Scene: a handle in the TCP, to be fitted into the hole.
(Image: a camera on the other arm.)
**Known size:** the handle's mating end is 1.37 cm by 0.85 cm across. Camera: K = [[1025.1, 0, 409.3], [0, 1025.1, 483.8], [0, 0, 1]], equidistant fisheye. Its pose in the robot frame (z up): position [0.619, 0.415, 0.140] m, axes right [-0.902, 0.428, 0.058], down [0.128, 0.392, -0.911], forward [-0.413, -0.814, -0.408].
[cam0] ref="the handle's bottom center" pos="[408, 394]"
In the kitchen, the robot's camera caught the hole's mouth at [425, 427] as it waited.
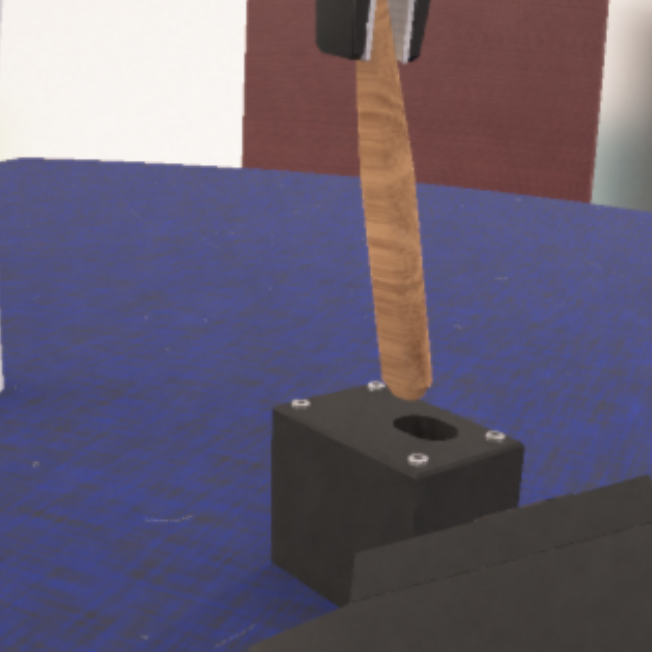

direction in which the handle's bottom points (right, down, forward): [0.09, 0.86, 0.50]
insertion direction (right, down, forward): [-0.06, 0.91, 0.41]
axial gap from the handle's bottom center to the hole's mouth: 11.0 mm
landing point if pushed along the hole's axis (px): [406, 436]

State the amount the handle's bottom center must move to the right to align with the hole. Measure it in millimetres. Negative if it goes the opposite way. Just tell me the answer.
4.8

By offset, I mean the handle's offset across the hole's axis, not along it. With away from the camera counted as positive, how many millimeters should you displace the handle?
6.9 mm

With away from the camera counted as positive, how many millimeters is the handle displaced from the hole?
-6.9 mm

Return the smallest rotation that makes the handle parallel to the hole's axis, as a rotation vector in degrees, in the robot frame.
[2, -10, 0]

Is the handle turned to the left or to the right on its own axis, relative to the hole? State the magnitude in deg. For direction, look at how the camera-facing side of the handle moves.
right, 4°

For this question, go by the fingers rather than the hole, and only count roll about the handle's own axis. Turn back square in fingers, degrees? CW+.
+13°

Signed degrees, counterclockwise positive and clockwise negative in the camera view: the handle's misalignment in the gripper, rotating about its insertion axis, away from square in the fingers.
13°

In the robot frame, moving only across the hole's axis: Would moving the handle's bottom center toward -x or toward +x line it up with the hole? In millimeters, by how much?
-x, 7.4 mm

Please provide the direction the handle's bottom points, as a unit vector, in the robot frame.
[-0.18, -0.03, -0.98]

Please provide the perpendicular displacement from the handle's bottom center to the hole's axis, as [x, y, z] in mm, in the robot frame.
[-7.4, -3.9, 0.0]

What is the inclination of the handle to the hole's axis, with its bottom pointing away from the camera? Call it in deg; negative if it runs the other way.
6

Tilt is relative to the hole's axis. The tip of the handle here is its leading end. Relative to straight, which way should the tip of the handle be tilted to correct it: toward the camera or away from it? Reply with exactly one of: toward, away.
toward

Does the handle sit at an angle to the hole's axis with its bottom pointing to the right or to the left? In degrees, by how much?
right, 8°

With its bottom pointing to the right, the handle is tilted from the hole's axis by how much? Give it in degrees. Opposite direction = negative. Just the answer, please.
8
